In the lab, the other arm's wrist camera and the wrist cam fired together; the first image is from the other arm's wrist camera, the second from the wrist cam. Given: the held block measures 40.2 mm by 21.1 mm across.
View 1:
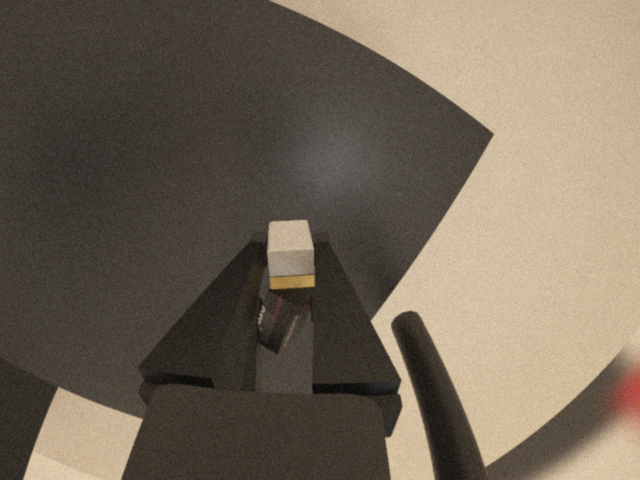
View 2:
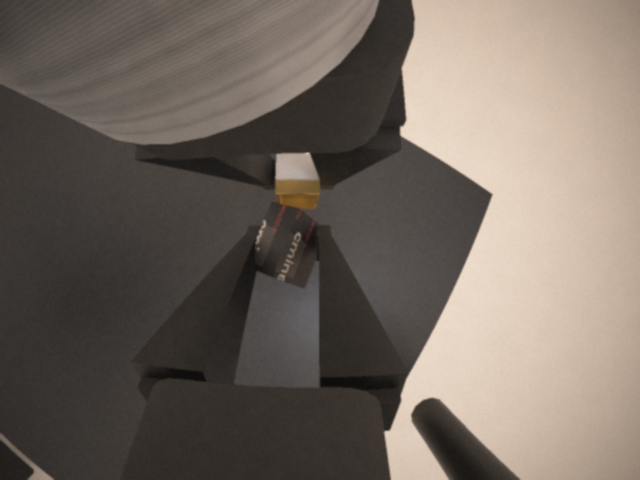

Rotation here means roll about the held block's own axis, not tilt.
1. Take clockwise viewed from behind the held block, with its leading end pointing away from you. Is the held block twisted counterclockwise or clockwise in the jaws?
Counterclockwise
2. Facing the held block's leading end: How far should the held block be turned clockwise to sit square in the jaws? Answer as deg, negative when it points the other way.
-25.9
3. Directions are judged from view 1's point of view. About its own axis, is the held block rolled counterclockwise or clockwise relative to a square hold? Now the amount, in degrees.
25.9° clockwise
